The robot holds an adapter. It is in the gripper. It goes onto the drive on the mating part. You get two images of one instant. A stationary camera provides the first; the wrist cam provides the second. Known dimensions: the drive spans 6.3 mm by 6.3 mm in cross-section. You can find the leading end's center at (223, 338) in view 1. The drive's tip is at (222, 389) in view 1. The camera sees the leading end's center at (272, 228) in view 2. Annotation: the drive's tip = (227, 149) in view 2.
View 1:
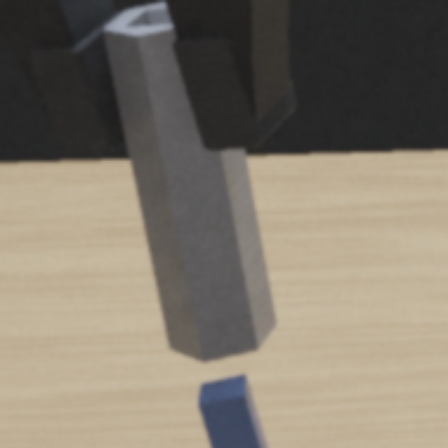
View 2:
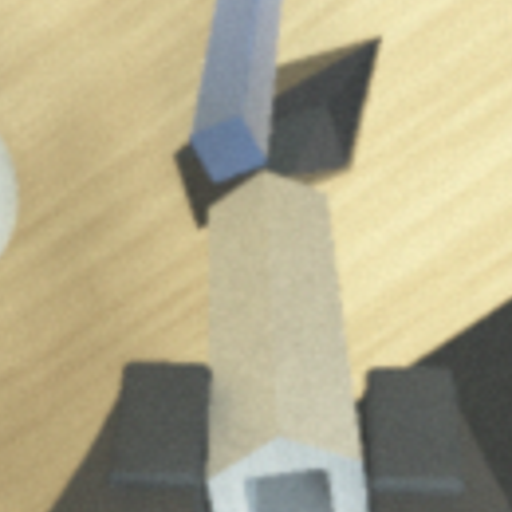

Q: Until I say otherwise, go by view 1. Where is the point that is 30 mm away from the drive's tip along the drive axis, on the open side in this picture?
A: (158, 180)
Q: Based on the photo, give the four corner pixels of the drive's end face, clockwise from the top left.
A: (200, 383), (246, 372), (244, 395), (197, 405)
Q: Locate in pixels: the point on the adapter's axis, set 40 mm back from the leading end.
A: (164, 38)
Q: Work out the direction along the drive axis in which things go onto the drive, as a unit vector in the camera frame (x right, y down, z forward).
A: [0.26, 0.91, 0.32]
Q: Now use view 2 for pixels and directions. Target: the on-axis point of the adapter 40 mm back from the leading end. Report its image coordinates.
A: (288, 482)
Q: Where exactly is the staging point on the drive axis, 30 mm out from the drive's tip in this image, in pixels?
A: (203, 316)
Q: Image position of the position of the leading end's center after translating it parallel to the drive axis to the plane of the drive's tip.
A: (277, 180)
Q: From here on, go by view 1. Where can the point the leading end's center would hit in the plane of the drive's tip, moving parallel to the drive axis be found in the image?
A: (243, 404)
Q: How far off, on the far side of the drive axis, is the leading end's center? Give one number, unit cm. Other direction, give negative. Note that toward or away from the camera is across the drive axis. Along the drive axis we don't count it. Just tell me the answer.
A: -0.6
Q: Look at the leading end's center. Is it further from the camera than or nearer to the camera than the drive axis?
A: Nearer
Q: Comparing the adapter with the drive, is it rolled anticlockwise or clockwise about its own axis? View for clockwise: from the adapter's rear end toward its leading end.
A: Clockwise
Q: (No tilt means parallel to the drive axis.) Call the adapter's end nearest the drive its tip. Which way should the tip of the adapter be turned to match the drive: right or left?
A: Right
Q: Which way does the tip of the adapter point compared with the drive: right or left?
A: Left
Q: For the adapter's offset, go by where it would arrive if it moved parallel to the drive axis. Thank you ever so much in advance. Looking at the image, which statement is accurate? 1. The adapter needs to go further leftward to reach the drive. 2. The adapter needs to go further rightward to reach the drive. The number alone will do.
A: 1
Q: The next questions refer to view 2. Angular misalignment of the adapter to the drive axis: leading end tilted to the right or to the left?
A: Left
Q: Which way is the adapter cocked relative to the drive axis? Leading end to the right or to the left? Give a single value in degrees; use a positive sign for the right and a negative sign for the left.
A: -4.4
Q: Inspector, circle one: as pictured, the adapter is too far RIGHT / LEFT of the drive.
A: Right
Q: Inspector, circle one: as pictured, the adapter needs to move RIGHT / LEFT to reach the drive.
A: Left
